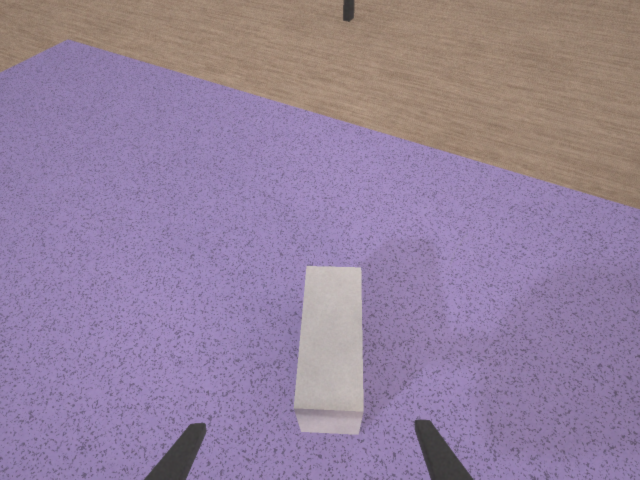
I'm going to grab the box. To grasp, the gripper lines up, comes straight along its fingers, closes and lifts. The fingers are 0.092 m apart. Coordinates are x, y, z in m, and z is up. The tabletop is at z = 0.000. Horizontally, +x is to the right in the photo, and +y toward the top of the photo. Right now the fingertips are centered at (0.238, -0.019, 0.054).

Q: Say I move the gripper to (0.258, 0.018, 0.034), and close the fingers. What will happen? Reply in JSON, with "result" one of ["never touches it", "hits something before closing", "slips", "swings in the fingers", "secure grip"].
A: {"result": "secure grip"}

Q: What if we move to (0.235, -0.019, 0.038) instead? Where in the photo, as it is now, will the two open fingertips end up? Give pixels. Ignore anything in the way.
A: (209, 435) and (403, 432)

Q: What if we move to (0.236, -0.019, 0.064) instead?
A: (195, 422) and (413, 418)

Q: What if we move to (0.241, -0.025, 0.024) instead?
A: (226, 454) and (413, 451)

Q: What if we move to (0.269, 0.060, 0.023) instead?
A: (291, 302) and (436, 299)
